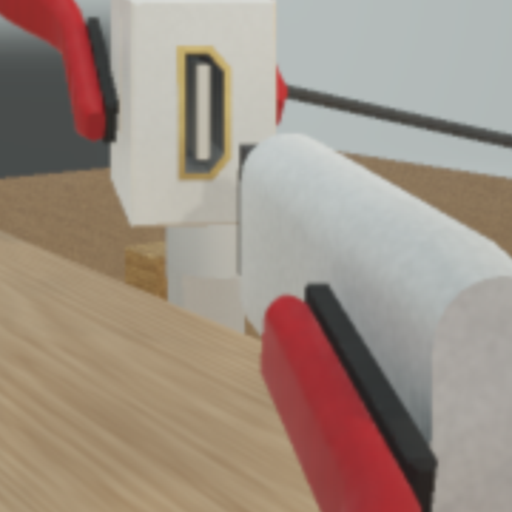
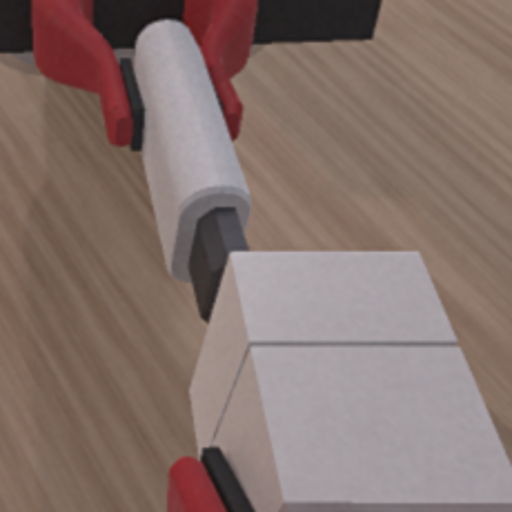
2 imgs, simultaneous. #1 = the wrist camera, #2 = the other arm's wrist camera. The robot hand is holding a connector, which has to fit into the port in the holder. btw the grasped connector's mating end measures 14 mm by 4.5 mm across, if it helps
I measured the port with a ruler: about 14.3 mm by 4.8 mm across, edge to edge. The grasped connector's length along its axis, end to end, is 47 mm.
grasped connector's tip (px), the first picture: [257, 207]
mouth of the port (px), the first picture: [204, 113]
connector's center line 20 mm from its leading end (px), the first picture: [329, 272]
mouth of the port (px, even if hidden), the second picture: [288, 326]
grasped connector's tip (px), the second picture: [224, 297]
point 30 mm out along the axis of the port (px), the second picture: [238, 135]
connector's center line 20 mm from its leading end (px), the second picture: [192, 181]
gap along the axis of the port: 9.8 mm
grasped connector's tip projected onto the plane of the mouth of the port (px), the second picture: [238, 366]
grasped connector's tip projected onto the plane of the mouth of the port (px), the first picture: [236, 184]
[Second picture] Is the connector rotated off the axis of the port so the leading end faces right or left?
right
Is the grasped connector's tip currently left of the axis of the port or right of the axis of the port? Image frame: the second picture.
left
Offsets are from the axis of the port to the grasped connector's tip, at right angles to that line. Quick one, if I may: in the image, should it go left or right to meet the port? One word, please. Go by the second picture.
right
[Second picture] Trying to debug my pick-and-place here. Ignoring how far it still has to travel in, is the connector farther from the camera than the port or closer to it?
Farther
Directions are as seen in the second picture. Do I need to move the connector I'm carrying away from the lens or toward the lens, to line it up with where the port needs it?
I need to move it toward the lens.
